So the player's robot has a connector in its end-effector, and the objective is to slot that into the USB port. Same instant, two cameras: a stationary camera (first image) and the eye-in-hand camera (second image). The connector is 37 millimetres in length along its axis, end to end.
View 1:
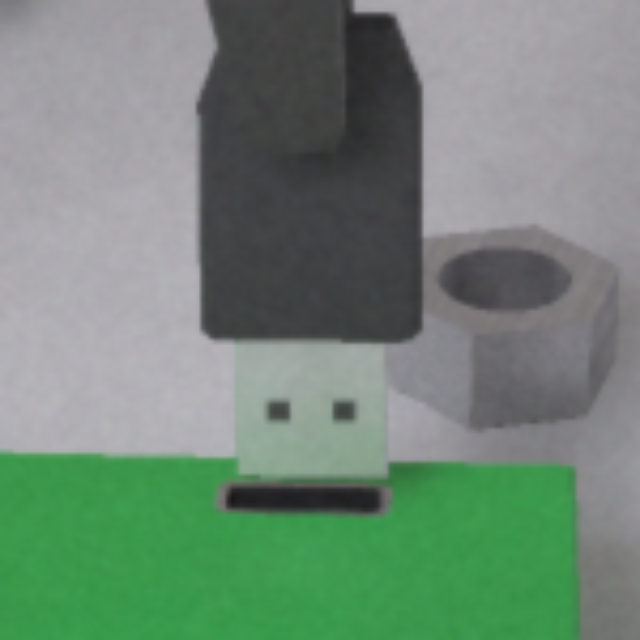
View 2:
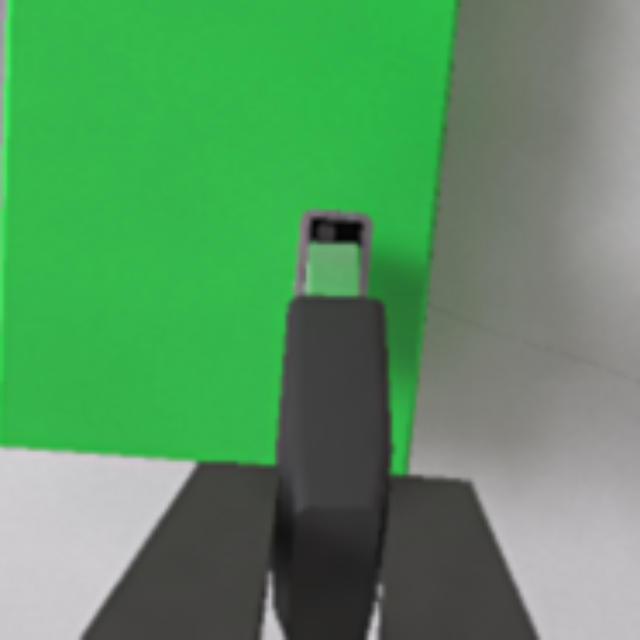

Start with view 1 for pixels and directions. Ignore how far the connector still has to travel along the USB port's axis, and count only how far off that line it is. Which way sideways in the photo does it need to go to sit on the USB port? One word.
left
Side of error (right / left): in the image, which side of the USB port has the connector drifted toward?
Right
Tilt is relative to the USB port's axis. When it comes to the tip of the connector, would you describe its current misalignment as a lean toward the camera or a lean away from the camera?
Toward
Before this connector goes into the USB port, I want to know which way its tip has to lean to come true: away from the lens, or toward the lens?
Away from the lens
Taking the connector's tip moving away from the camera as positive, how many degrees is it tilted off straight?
-4°
